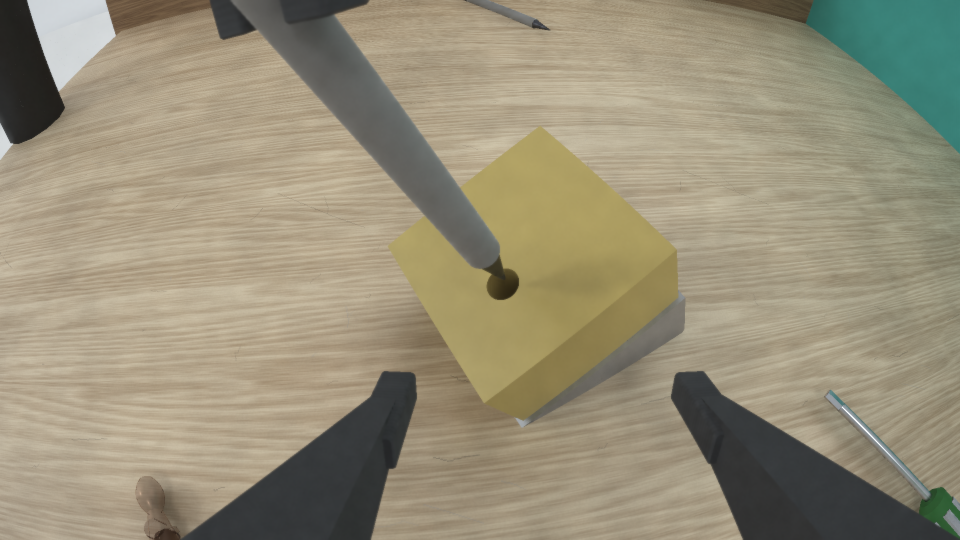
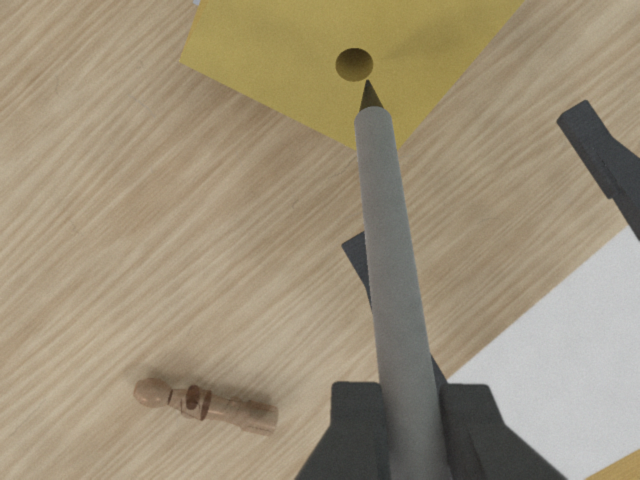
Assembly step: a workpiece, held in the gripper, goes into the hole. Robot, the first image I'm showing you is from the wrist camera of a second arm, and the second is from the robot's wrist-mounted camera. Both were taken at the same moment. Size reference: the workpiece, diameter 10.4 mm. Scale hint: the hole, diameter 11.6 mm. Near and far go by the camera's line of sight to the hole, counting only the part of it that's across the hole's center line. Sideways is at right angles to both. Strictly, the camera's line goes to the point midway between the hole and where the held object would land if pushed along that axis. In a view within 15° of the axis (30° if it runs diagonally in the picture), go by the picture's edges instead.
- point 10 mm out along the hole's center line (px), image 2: (354, 82)
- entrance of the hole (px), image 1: (502, 284)
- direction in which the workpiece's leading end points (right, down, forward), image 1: [0.33, 0.38, 0.87]
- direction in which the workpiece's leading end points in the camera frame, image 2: [-0.02, -0.72, 0.69]
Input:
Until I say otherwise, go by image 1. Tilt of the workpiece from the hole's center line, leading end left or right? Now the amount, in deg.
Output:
1 degree left
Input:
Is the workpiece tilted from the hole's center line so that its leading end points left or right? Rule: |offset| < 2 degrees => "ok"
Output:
ok
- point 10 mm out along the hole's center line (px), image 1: (492, 271)
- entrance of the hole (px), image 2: (354, 65)
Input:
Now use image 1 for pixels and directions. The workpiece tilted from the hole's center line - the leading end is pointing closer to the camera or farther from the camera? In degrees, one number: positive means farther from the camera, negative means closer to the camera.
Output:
3
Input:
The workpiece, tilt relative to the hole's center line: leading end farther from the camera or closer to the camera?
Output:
farther
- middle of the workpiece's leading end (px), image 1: (504, 278)
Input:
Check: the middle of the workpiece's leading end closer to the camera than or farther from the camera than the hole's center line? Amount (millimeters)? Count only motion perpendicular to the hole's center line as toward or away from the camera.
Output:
4 mm closer
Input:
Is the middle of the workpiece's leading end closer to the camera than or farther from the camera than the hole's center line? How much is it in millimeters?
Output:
4 mm closer
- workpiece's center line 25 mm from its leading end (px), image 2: (374, 131)
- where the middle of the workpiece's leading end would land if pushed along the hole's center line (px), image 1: (512, 288)
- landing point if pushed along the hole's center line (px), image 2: (367, 66)
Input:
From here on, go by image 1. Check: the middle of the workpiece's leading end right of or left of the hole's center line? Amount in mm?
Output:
1 mm right
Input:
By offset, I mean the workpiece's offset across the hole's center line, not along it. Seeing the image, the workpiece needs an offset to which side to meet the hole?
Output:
The left
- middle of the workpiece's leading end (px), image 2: (367, 80)
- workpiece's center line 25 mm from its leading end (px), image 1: (477, 244)
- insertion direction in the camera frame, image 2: [0.03, -0.71, 0.71]
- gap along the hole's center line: 8 mm
